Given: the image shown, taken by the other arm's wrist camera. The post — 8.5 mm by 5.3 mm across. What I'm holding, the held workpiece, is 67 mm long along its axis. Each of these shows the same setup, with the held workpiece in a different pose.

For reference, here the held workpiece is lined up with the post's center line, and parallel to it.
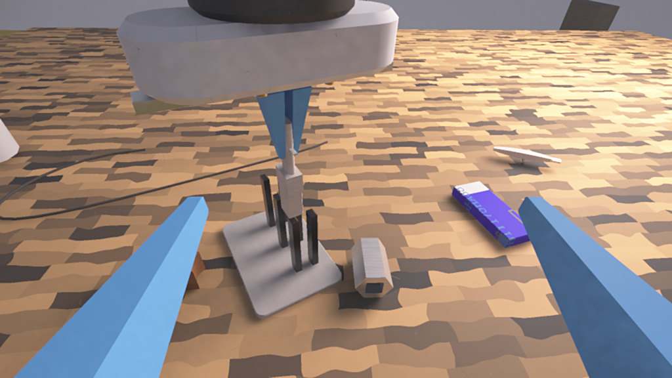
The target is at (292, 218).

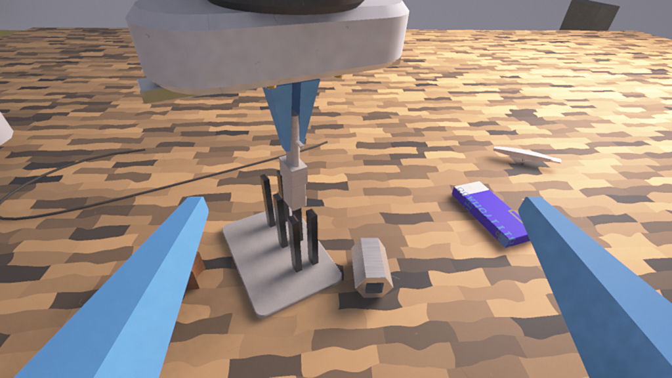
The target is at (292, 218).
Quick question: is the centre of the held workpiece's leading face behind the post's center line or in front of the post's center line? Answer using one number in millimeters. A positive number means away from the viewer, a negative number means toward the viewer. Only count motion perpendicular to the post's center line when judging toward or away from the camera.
2.9
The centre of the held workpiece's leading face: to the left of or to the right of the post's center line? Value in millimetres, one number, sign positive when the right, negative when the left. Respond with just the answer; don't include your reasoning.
2.2
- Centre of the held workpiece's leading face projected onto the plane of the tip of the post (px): (295, 215)
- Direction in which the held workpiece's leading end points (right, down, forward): [-0.05, 0.77, 0.63]

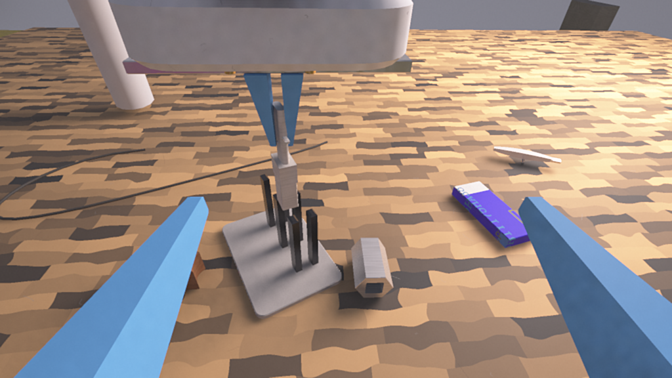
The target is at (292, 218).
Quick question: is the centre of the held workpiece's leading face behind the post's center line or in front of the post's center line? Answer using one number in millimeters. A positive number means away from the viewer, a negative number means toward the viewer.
-1.4
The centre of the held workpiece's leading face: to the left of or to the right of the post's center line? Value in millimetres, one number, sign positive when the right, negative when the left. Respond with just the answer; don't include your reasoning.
-2.6
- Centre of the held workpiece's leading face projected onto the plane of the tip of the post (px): (289, 219)
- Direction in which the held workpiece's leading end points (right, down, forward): [-0.02, 0.79, 0.61]

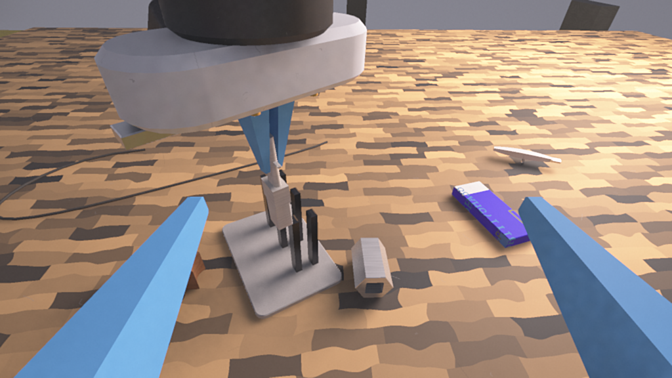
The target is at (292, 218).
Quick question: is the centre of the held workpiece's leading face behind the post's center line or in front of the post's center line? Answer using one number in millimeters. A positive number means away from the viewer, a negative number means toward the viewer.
-2.8
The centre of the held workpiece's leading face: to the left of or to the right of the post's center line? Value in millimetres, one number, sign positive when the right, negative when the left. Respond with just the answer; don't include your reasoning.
-7.8
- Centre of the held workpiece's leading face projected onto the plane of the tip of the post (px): (281, 222)
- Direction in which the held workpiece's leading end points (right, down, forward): [0.03, 0.79, 0.62]

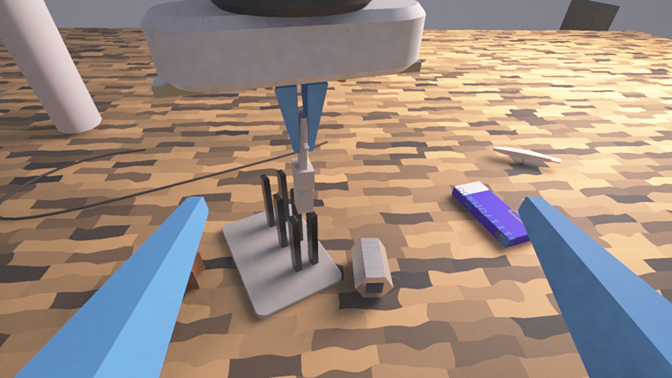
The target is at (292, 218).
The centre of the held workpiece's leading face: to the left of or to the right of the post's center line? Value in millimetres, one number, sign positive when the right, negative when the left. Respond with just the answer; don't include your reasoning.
7.9
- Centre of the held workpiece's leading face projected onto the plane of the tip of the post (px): (304, 217)
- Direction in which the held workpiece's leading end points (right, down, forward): [-0.05, 0.80, 0.59]

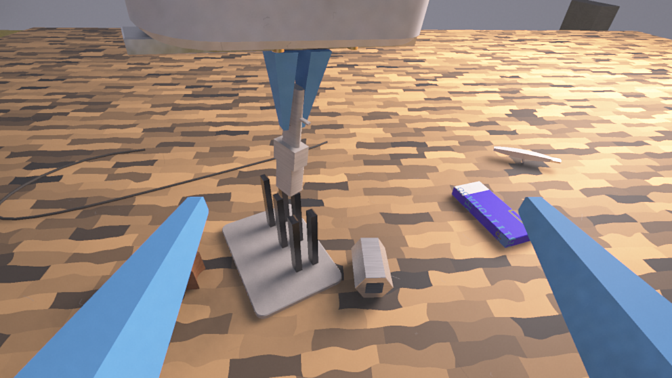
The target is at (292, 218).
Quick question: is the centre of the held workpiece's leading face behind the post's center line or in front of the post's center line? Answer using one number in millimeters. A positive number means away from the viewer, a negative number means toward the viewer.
-2.9
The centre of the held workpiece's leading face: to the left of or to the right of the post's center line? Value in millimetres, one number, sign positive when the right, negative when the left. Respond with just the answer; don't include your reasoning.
-0.9
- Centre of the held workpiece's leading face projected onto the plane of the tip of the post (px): (291, 221)
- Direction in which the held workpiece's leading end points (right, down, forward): [-0.13, 0.76, 0.64]

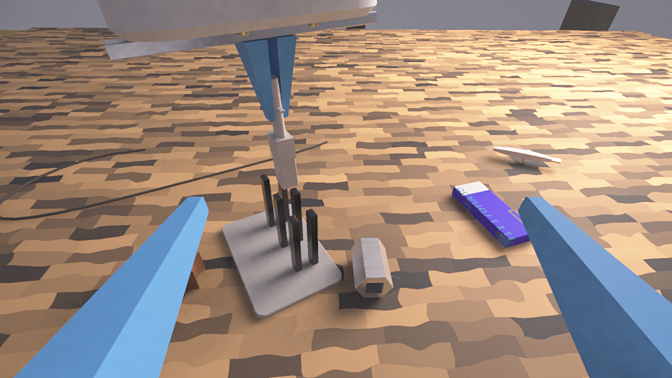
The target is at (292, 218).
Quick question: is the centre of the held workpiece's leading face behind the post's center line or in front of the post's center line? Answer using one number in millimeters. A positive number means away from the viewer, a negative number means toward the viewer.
3.4
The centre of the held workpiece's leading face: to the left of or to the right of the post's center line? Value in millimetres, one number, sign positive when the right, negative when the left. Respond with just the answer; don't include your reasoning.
-1.5
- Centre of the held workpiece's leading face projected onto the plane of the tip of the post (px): (290, 215)
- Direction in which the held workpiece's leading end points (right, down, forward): [0.05, 0.83, 0.56]

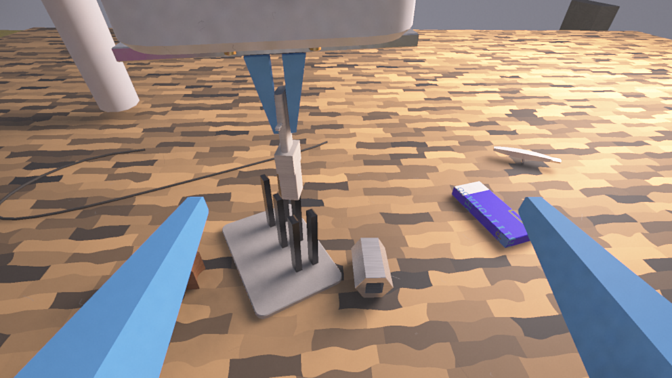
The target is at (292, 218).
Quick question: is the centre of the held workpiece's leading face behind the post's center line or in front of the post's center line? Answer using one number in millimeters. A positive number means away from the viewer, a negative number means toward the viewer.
-4.1
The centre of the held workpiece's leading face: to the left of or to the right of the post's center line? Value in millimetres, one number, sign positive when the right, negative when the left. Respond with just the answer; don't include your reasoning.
1.3
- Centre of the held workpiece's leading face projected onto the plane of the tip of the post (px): (295, 222)
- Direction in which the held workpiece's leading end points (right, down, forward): [0.01, 0.78, 0.62]
